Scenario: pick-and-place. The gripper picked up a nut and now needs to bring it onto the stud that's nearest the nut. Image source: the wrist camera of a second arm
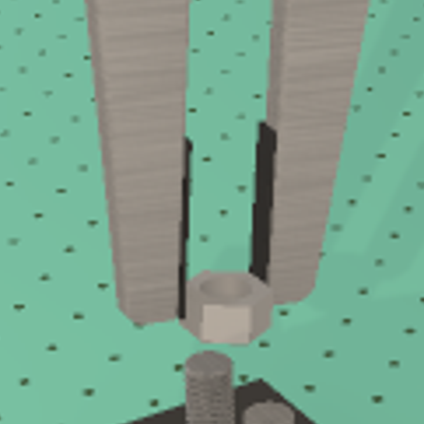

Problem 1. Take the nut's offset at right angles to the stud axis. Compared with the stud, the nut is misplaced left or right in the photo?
Right
